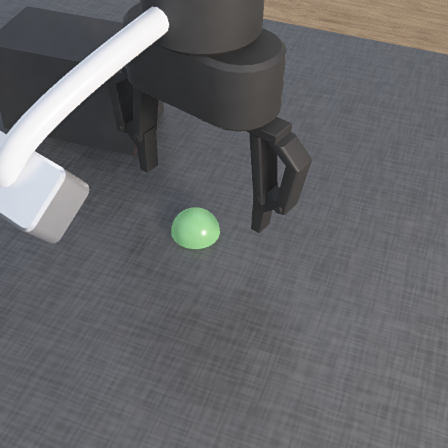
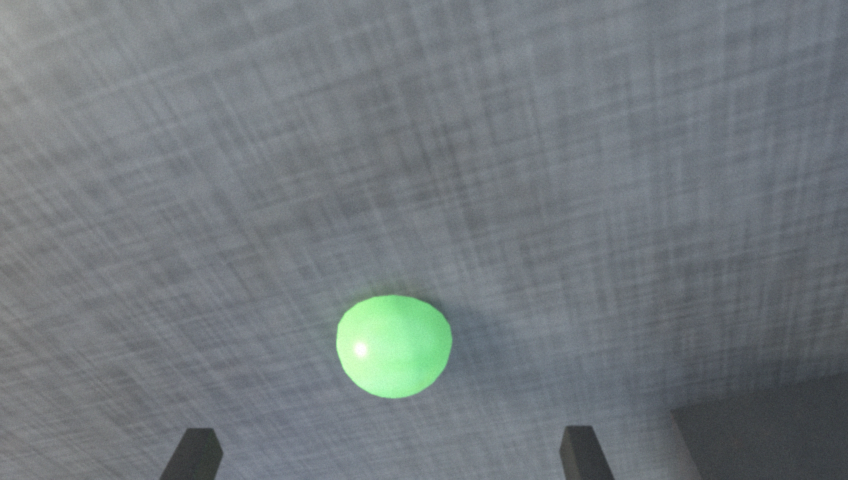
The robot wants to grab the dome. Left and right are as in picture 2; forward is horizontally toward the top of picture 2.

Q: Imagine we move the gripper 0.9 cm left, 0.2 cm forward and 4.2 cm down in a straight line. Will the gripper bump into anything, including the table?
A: Yes
